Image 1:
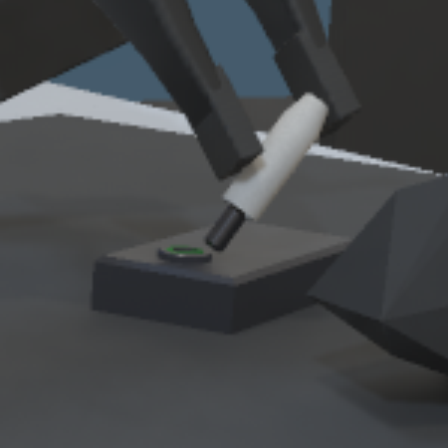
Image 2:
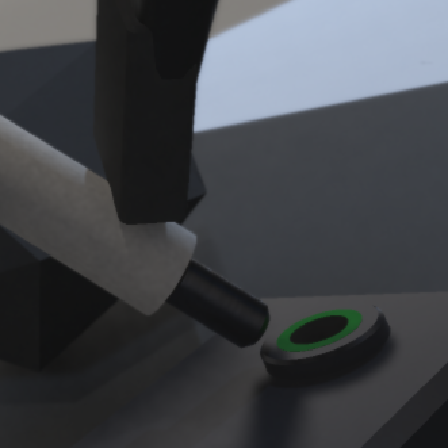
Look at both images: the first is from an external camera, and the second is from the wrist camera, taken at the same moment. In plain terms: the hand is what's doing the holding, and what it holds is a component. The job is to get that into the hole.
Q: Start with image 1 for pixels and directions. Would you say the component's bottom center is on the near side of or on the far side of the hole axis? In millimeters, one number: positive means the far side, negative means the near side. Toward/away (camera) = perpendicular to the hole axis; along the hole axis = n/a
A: -0.6
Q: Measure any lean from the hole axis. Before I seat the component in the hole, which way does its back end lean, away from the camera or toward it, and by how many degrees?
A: Away from the camera, by 14.7 degrees.
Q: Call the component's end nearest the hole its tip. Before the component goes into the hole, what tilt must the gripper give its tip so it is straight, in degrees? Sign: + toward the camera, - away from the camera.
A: -14.7°
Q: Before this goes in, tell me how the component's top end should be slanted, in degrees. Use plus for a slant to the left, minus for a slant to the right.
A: +31.5°
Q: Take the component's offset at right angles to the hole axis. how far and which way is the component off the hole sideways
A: 6.1 mm right
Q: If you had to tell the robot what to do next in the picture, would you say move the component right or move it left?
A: I'd say move it left.
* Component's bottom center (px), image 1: [211, 247]
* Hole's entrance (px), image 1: [185, 250]
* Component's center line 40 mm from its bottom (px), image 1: [310, 112]
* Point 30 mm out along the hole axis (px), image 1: [195, 125]
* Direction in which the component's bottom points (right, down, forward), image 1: [-0.58, 0.80, -0.16]
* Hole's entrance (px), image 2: [318, 330]
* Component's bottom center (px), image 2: [259, 329]
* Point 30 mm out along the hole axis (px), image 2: [200, 65]
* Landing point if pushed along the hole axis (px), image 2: [264, 340]
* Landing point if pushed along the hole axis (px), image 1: [211, 252]
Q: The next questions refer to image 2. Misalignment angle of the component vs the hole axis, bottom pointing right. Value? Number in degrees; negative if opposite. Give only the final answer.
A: 34.4
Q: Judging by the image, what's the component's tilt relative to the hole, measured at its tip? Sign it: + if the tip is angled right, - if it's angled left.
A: 34.4°
